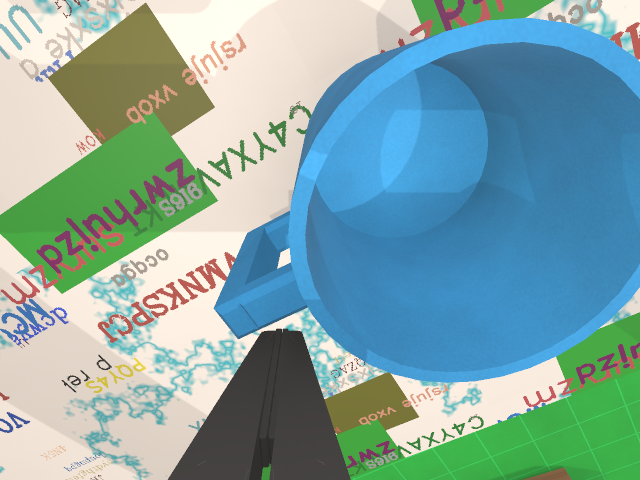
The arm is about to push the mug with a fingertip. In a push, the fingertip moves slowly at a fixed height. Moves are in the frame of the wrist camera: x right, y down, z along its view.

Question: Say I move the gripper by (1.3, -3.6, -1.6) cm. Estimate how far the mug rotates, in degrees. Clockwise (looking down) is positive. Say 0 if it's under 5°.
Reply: 32
